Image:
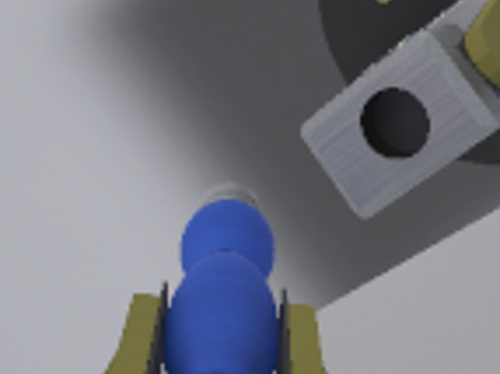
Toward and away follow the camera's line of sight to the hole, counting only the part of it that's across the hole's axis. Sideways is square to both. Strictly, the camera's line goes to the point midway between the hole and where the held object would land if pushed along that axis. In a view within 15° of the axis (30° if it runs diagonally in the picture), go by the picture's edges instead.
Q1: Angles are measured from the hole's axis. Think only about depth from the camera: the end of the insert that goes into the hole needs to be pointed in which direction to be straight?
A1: Toward the camera
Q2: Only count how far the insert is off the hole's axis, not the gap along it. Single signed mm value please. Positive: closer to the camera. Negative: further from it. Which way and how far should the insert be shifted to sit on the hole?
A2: 28.9
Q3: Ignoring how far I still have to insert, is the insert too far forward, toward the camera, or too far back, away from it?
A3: It's too far back.
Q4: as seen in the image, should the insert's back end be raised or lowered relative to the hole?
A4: it should be raised.
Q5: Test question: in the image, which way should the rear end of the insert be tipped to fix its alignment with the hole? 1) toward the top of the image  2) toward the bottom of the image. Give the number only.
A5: 1
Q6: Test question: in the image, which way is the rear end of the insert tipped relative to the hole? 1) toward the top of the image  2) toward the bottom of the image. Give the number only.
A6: 2
